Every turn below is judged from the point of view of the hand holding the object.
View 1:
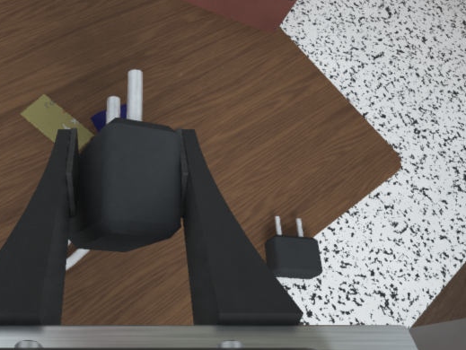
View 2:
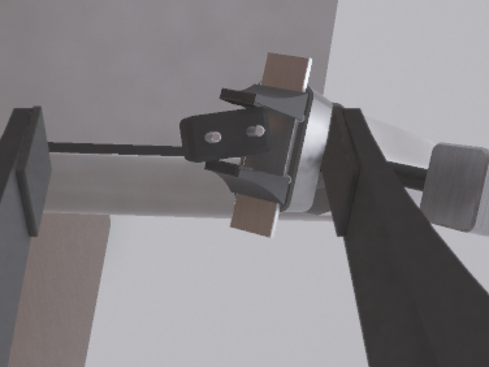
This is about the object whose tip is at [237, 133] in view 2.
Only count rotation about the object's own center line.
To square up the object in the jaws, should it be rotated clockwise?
no
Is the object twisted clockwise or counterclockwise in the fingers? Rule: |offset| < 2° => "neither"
clockwise
